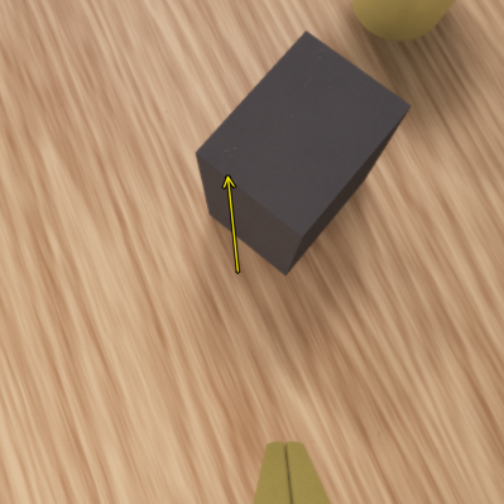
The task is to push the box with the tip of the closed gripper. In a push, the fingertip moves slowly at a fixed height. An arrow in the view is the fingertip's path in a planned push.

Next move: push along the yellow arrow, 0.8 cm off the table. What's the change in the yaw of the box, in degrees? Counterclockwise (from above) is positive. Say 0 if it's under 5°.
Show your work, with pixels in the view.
The push goes from (237, 271) to (227, 176).
In the view, it goes mostly up.
The center of mass is at (294, 168). Projected to the push's height, it's at (288, 192).
The push's line passes left of the center of mass.
Pushing up, left of the center of mass, turns it clockwise.
Answer: -31
